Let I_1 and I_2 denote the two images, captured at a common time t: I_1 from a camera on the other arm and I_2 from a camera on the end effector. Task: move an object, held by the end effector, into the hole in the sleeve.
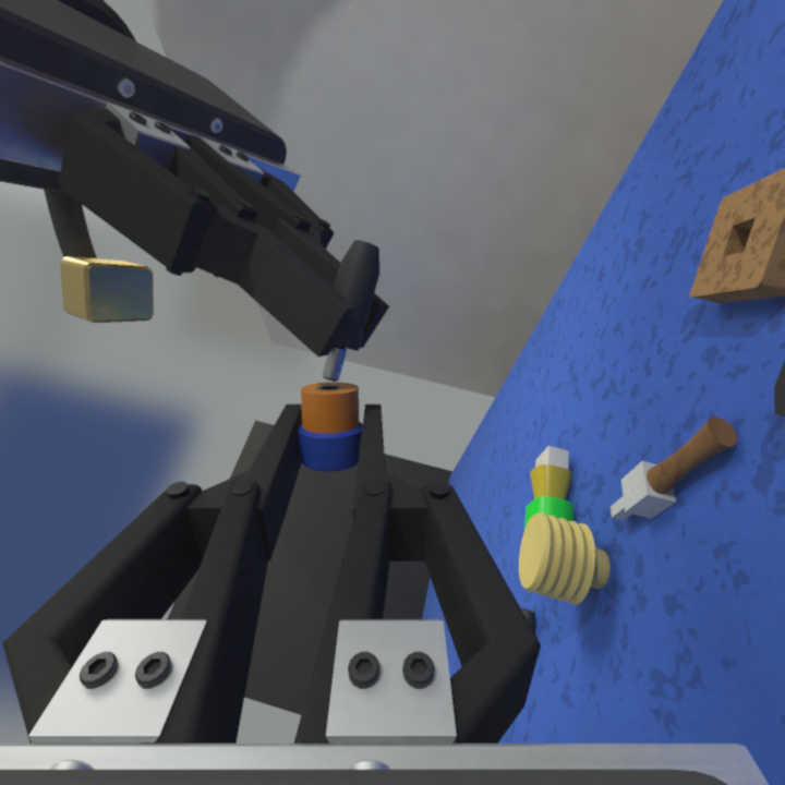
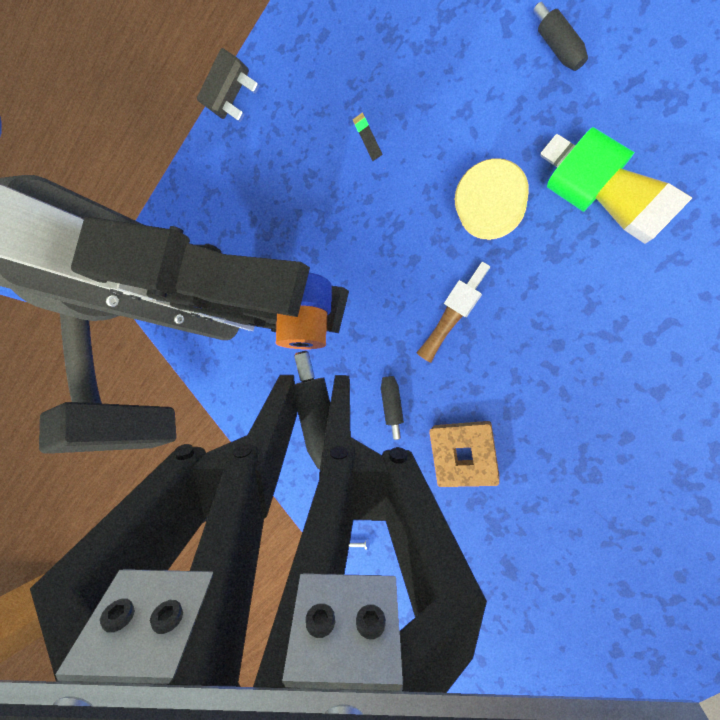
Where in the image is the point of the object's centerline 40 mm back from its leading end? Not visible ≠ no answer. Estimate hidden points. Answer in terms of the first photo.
[364, 253]
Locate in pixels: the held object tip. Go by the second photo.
[300, 351]
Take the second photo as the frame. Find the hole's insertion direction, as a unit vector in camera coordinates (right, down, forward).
[0.01, -0.99, 0.16]
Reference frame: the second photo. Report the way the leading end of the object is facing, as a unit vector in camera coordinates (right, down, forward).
[-0.23, -0.97, -0.03]
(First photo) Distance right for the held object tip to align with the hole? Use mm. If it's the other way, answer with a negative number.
-0.1
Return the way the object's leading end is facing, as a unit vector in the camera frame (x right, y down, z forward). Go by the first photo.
[-0.28, 0.96, 0.10]
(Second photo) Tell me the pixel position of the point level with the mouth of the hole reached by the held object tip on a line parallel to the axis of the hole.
[301, 344]
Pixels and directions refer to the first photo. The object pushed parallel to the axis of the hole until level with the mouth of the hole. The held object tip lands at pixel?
[330, 387]
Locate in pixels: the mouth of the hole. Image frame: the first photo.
[330, 387]
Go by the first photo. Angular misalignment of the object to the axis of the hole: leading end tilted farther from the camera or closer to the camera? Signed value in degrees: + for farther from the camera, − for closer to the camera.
-4.9
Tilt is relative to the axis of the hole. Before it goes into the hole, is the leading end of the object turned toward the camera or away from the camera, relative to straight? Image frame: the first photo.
toward
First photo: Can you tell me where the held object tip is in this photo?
[330, 379]
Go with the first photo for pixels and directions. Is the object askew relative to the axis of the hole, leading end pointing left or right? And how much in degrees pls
left, 16.9 degrees
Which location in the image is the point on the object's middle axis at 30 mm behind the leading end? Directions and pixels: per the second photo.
[320, 432]
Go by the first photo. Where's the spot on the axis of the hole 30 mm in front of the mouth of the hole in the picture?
[326, 289]
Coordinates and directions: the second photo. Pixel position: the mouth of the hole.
[301, 344]
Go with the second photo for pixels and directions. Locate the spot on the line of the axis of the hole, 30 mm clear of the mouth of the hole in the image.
[297, 428]
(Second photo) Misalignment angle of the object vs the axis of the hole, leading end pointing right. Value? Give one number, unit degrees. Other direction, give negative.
-15.4
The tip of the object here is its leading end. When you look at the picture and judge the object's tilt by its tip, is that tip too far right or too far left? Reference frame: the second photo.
The tip is too far left.
